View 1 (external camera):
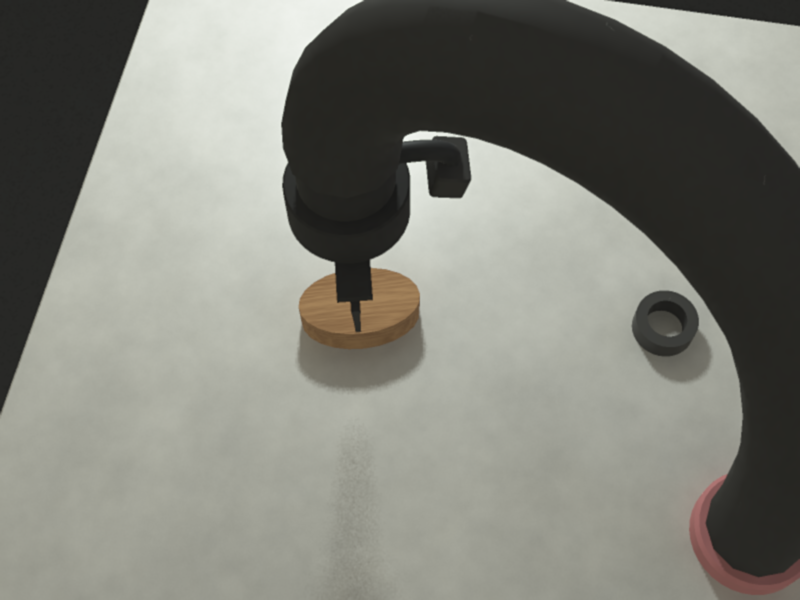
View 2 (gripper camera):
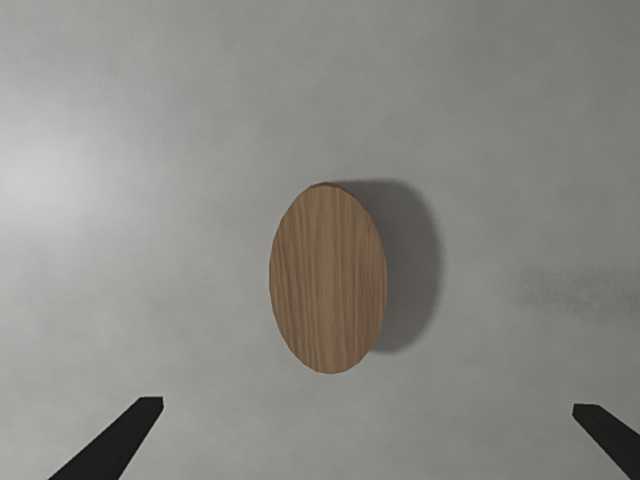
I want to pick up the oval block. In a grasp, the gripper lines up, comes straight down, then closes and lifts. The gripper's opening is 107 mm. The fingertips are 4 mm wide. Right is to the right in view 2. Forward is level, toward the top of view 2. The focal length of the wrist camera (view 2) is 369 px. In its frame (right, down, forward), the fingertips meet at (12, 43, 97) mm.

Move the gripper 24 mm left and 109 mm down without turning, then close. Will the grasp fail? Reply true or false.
false

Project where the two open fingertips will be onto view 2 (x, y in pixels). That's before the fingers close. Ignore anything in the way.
(206, 274) and (400, 275)
